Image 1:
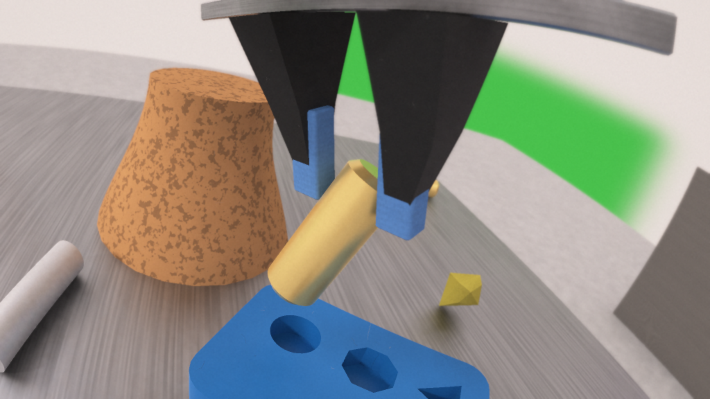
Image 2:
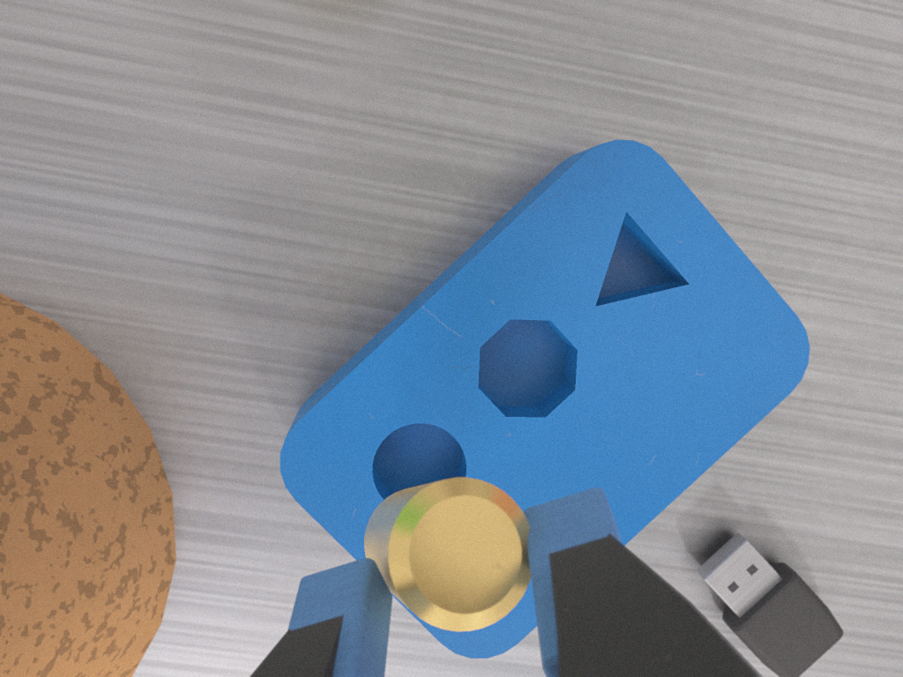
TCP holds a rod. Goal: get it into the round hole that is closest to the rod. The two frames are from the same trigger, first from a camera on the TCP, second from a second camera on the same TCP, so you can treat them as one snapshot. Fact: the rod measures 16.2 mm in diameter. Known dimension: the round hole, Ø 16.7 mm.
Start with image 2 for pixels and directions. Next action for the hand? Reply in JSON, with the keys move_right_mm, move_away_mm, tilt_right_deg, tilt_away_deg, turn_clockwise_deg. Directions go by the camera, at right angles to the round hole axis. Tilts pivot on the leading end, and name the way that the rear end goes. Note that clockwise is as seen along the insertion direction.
{"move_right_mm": 2.1, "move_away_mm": -5.7, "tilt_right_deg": -8, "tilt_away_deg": 18, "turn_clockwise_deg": 0}
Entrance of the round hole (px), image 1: (295, 333)
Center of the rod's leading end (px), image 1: (288, 288)
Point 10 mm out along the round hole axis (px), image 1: (302, 311)
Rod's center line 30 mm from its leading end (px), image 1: (351, 209)
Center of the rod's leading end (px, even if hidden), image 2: (415, 541)
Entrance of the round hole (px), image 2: (419, 469)
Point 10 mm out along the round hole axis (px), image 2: (422, 486)
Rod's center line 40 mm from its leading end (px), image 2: (463, 553)
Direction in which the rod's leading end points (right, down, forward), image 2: [-0.18, 0.21, 0.96]
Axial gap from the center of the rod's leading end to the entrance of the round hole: 19 mm
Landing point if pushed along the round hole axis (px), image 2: (411, 501)
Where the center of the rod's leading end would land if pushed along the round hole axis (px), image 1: (277, 332)
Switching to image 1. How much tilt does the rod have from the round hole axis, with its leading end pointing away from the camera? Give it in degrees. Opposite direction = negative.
-6
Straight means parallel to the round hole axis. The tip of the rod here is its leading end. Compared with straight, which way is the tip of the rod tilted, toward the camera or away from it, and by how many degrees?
Toward the camera, 6°
